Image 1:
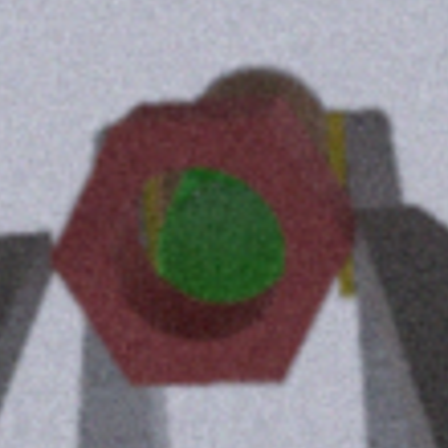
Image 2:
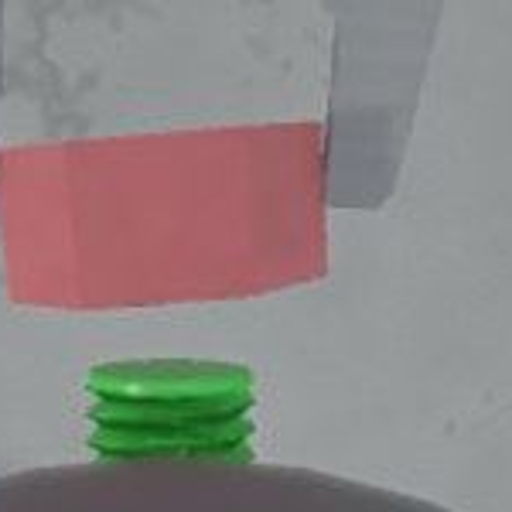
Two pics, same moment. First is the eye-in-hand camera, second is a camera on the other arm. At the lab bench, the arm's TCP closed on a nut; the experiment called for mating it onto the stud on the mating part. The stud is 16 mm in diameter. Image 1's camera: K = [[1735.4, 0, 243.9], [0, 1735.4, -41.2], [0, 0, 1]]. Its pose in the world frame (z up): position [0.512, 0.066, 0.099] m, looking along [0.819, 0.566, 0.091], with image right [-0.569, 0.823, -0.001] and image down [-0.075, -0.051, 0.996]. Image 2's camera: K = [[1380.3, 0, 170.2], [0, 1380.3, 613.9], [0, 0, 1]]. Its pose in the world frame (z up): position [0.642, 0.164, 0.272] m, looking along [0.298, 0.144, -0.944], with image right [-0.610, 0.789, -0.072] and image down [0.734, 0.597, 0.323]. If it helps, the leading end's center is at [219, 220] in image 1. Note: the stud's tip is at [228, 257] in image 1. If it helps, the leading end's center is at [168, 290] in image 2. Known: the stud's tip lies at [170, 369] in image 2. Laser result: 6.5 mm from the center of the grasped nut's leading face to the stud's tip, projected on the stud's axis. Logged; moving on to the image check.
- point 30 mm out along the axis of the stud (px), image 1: [207, 340]
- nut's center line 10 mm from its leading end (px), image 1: [203, 245]
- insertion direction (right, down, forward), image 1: [0.05, -0.08, 1.00]
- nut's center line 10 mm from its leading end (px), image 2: [159, 177]
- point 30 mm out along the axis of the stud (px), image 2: [170, 7]
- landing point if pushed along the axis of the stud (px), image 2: [168, 361]
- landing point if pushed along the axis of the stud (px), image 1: [223, 207]
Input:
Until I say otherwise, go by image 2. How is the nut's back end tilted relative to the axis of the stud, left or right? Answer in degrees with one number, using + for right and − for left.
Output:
-5
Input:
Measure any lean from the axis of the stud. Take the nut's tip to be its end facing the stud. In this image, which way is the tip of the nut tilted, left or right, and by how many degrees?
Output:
Right, 5 degrees
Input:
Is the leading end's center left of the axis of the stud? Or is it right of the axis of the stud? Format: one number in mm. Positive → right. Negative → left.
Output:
-0.2
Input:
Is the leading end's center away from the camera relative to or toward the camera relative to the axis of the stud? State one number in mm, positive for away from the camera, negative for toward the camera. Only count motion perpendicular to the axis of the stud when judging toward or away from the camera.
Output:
+5.4
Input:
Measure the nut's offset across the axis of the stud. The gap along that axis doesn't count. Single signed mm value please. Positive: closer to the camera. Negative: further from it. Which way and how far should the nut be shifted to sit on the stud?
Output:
5.4
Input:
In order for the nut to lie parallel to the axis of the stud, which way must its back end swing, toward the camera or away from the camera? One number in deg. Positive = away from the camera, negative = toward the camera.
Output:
0
